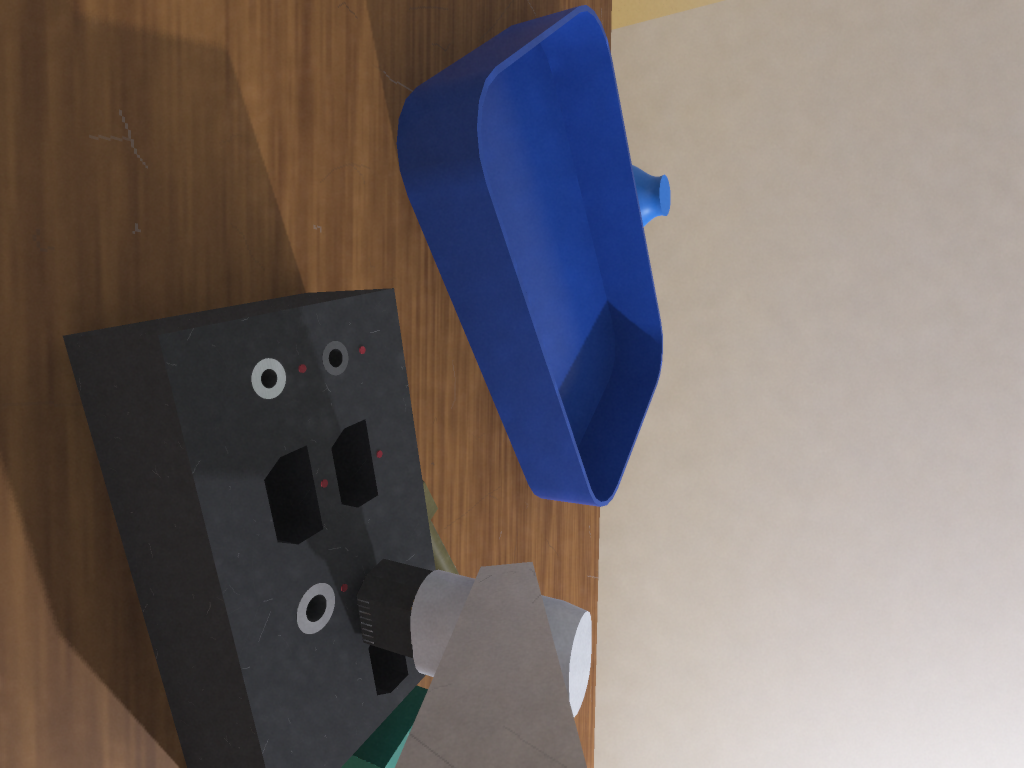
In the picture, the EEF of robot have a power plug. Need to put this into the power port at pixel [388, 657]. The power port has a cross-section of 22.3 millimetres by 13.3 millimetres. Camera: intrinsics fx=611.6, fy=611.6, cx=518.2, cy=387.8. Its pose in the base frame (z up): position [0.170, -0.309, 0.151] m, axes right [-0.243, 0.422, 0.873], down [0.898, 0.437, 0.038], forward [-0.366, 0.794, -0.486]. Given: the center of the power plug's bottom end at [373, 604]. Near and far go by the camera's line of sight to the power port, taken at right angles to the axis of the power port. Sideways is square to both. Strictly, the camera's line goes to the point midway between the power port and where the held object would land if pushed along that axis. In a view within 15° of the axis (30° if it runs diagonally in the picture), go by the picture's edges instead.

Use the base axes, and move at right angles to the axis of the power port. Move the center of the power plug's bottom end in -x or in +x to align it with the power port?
+x

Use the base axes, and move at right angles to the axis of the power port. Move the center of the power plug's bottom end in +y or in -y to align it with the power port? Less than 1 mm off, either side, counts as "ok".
+y

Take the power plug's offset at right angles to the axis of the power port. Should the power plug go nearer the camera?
No

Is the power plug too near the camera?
Yes

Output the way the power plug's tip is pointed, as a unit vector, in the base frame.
[-0.01, -0.13, -0.99]

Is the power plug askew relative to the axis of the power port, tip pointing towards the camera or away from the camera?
towards

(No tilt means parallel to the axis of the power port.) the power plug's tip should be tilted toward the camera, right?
no

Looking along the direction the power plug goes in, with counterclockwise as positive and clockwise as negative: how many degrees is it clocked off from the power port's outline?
2.3°

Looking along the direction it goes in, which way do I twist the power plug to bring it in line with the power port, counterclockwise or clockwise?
Twist it 2.3° clockwise.

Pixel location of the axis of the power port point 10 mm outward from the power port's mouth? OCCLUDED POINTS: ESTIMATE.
[415, 666]

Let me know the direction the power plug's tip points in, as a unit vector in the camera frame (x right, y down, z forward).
[-0.92, -0.10, 0.38]

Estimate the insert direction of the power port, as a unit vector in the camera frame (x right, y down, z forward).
[-0.87, -0.04, 0.49]

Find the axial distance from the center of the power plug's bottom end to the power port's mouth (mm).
2 mm

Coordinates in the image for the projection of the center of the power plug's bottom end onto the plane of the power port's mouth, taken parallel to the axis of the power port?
[368, 603]

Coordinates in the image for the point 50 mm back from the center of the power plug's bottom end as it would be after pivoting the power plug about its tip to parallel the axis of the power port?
[535, 649]
